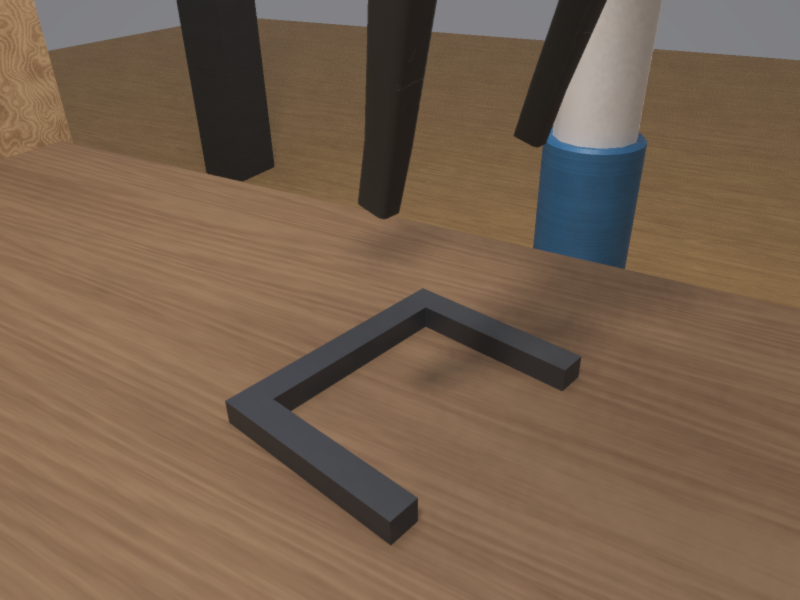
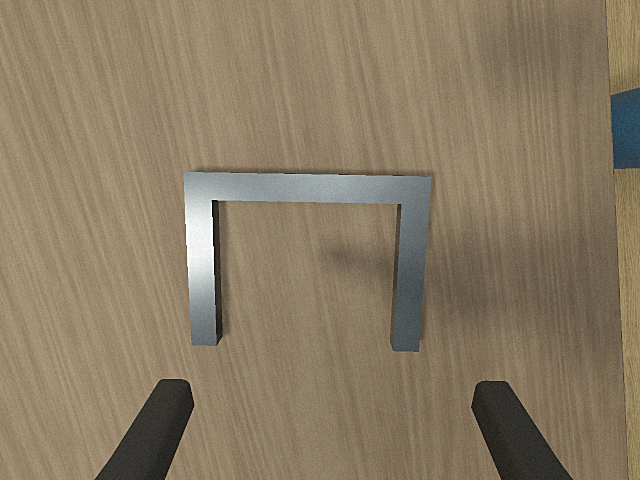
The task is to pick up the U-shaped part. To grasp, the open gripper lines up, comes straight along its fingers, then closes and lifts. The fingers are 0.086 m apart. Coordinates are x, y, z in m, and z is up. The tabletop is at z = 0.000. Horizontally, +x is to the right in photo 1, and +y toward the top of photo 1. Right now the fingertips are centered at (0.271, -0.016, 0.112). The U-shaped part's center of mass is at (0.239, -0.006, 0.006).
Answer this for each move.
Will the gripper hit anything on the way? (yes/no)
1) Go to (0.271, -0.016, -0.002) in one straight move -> yes
